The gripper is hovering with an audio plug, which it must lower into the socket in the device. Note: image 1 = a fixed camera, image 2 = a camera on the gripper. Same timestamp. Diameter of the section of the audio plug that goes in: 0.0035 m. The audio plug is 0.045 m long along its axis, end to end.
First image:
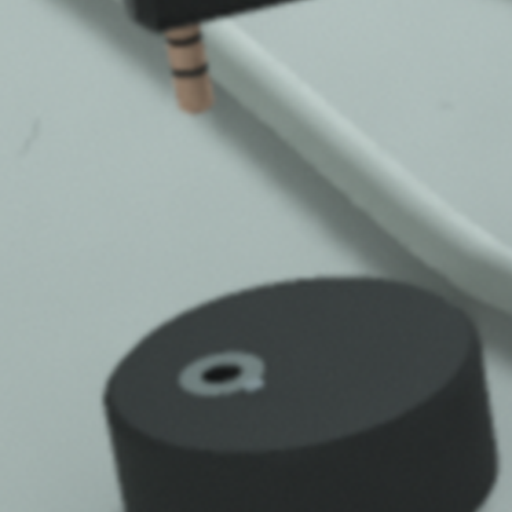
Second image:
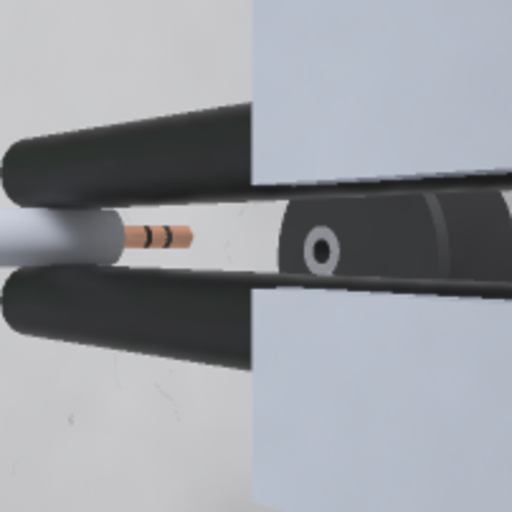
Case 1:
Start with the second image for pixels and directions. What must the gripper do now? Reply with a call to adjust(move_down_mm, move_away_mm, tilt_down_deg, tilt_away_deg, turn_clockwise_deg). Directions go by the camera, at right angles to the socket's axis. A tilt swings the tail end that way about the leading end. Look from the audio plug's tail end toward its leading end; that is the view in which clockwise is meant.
adjust(2.4, 2.6, 0, 0, 0)
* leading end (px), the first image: (196, 109)
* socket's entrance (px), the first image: (222, 374)
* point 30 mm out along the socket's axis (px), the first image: (174, 110)
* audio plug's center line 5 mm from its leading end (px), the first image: (188, 64)
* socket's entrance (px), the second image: (321, 251)
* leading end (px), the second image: (188, 236)
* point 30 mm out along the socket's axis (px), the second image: (169, 252)
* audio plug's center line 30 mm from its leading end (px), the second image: (12, 237)
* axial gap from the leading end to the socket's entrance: 28.4 mm
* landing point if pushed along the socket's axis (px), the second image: (332, 236)
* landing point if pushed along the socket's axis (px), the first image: (241, 357)

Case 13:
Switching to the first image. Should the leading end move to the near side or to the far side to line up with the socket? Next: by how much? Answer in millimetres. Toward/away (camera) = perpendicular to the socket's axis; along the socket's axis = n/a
near side, 2.8 mm

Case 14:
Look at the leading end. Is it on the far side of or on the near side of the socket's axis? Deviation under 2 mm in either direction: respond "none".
far side
